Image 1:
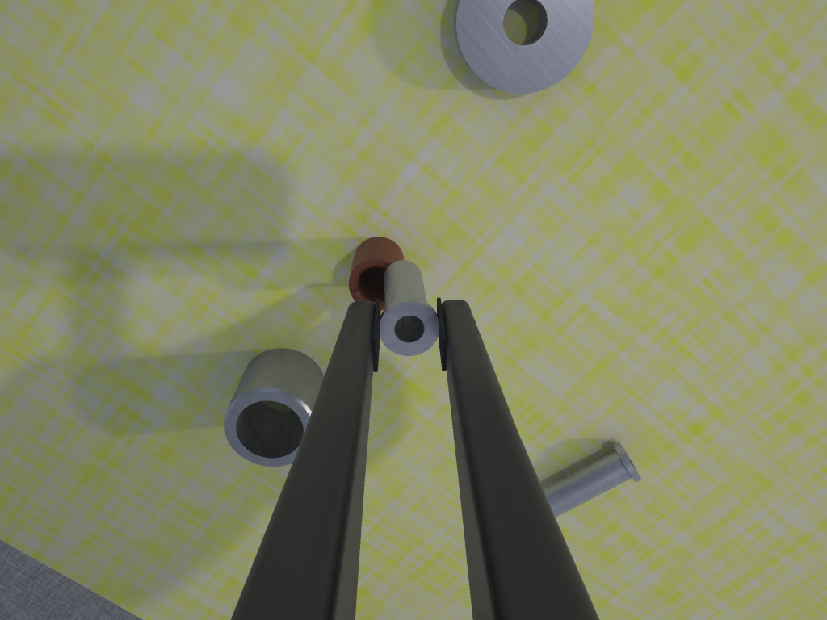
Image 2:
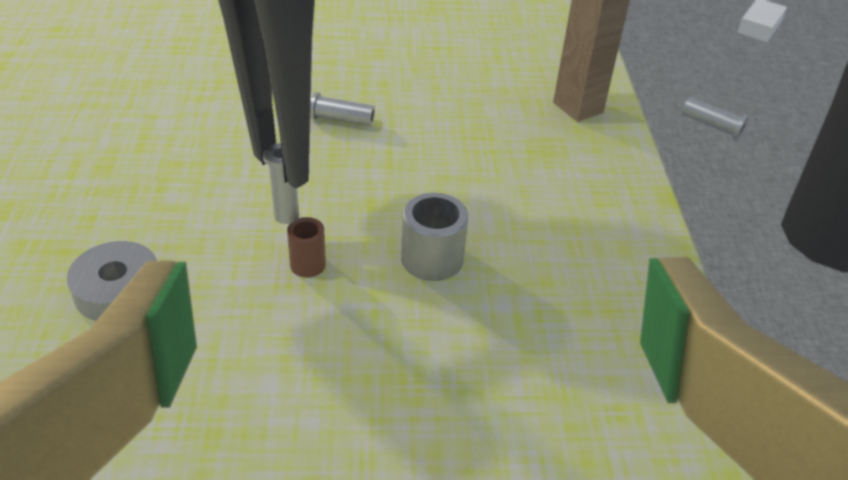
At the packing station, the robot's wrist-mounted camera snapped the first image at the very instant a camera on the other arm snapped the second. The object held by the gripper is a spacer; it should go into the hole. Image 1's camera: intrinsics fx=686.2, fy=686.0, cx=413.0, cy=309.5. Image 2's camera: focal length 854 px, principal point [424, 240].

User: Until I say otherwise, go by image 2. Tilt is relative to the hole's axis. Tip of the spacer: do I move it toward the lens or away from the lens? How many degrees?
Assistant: Away from the lens, 3°
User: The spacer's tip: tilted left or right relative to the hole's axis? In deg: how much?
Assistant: 0 deg
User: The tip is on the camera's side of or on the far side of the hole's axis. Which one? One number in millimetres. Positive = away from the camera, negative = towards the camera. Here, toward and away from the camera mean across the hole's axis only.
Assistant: 3.9
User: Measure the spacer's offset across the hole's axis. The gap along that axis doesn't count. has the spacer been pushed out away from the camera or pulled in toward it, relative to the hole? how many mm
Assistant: pushed out away from the camera, 3.9 mm
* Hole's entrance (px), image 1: [376, 285]
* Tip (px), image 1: [402, 278]
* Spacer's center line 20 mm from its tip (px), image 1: [406, 309]
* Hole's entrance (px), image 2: [305, 228]
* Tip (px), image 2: [286, 216]
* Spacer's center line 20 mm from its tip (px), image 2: [283, 175]
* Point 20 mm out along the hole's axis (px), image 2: [303, 190]
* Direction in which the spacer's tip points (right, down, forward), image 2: [-0.04, 0.76, 0.65]
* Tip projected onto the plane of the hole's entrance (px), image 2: [287, 223]
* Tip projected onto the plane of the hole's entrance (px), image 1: [403, 273]
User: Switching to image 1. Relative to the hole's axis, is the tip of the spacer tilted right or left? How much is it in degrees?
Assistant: 3 deg left
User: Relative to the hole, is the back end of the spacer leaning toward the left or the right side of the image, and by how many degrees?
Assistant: Toward the right side, 3 degrees
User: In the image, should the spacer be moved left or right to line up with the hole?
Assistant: Left
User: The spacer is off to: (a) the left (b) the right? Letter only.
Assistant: b
